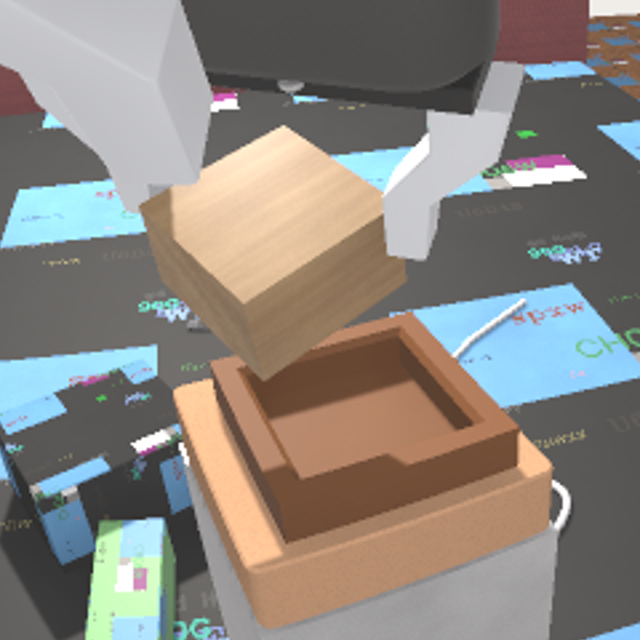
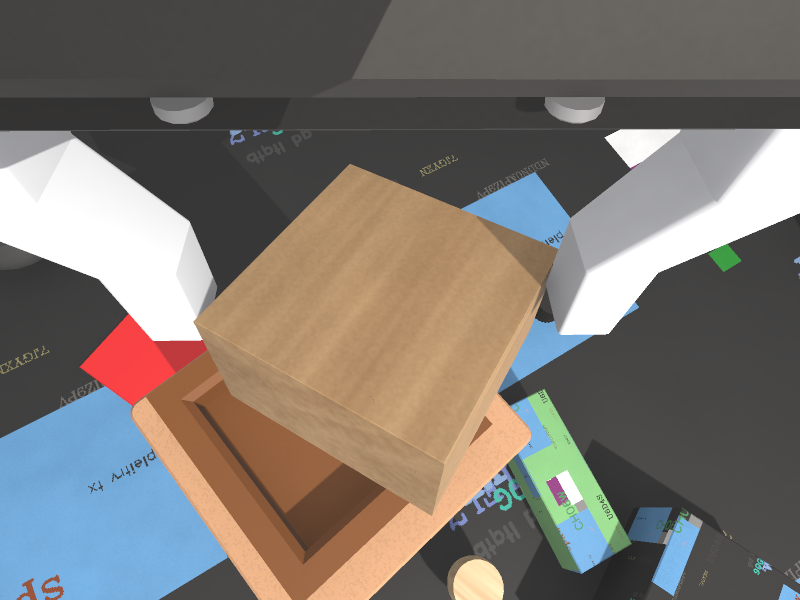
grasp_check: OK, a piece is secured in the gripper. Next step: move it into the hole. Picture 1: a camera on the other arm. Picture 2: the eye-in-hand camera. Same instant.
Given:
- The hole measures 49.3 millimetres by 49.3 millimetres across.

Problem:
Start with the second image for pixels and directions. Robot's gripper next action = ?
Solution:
Tilt the piece's top 3 degrees to the right and 15 degrees toward the bottom of the picture, pivoting on its lower end. Turn it 18 degrees clockwise, as seen from its top. Move the piece 16.3 mm to the left and 4.5 mm toward the bottom of the picture. Then push it straight in.
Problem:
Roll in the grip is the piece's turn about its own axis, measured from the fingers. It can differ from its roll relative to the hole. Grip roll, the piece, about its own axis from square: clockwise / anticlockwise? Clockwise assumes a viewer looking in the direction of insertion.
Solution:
clockwise
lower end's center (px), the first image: [281, 282]
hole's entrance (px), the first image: [354, 395]
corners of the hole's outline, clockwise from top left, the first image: [244, 370], [398, 330], [475, 419], [300, 473]
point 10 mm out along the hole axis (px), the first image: [351, 366]
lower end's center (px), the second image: [387, 361]
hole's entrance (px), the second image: [321, 410]
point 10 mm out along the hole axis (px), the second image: [318, 404]
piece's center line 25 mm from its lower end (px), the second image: [387, 289]
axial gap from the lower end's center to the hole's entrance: 36.4 mm
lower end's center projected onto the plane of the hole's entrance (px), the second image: [381, 394]
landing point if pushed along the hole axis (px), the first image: [293, 395]
